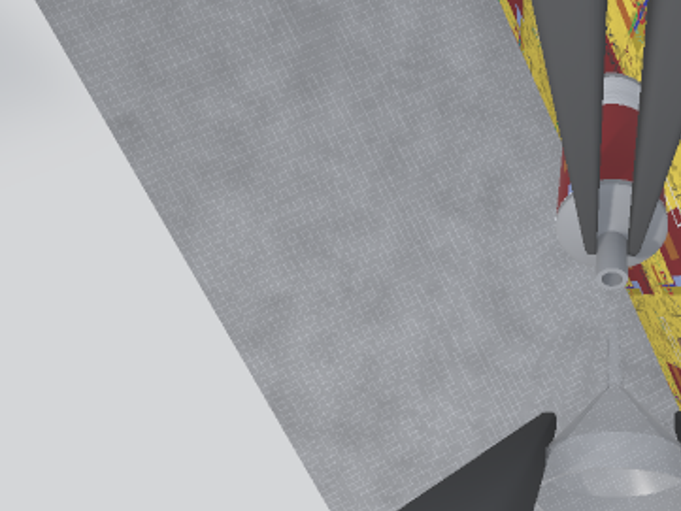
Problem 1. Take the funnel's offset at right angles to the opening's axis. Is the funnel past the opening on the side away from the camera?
Yes
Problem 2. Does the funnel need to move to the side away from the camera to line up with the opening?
No
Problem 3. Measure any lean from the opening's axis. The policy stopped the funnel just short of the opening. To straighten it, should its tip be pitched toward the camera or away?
Its tip should be pitched toward the camera.
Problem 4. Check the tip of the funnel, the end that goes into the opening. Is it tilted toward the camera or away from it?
Away from it
